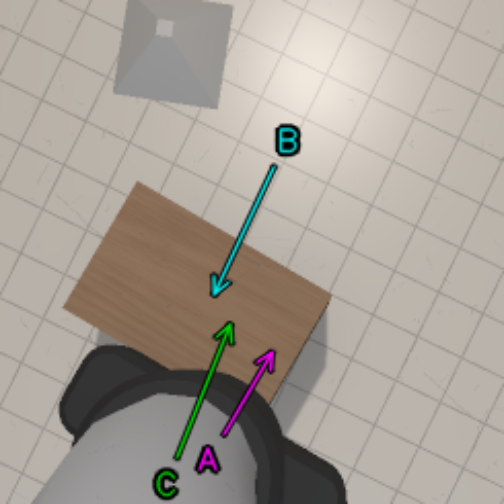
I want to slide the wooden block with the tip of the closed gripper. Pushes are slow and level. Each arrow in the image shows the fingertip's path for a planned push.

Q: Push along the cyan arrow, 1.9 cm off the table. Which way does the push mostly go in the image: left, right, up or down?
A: down

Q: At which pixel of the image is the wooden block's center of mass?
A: (206, 307)

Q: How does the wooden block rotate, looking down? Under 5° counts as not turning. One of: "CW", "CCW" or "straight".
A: straight
